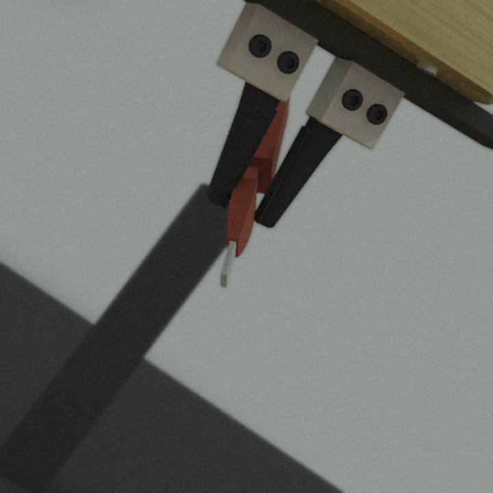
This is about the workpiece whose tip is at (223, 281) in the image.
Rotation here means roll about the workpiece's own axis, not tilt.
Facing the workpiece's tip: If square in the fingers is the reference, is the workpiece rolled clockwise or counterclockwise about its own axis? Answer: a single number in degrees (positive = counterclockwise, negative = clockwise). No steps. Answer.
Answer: 32

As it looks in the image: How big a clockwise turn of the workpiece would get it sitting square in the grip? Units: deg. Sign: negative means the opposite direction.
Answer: 32
